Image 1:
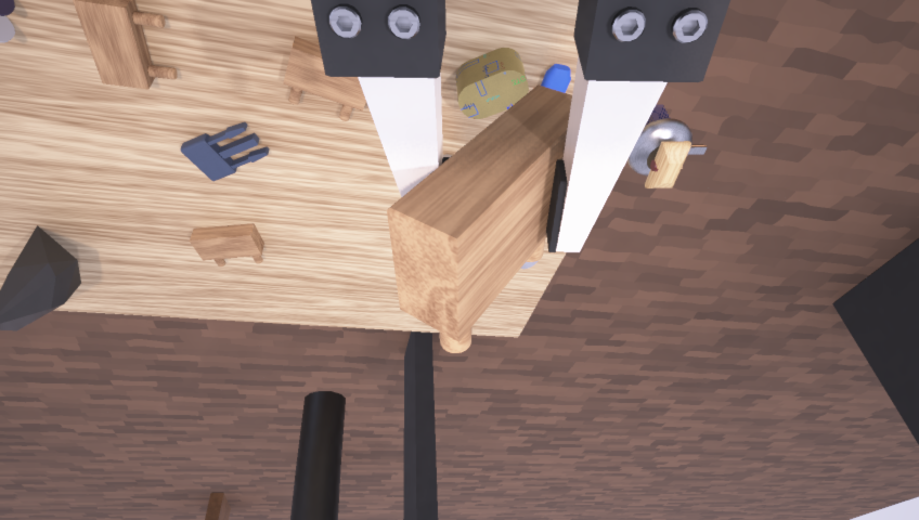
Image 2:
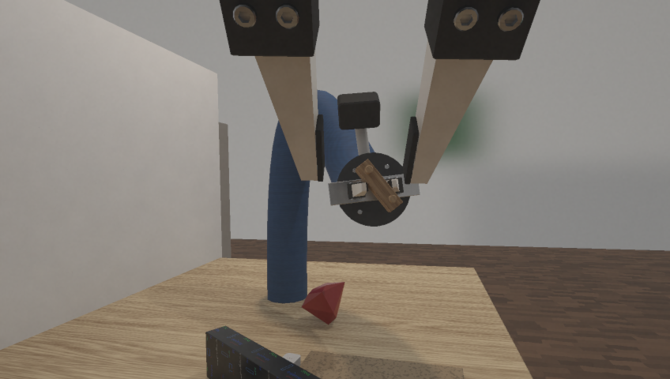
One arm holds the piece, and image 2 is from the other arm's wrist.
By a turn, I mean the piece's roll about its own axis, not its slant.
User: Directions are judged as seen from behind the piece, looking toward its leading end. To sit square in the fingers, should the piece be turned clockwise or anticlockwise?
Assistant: anticlockwise

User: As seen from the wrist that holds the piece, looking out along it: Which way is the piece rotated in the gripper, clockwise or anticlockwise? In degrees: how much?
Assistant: 32° clockwise

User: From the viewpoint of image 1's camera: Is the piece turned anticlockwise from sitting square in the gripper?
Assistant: no
